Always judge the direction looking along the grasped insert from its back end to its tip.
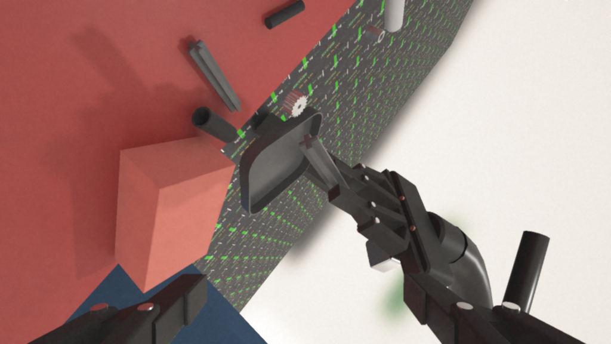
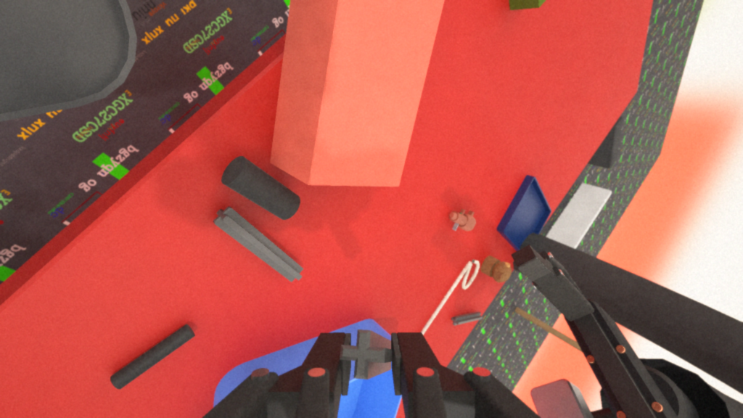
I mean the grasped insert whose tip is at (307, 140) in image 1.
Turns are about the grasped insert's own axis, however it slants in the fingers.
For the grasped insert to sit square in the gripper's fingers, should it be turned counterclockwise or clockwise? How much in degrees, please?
Counterclockwise, 4°
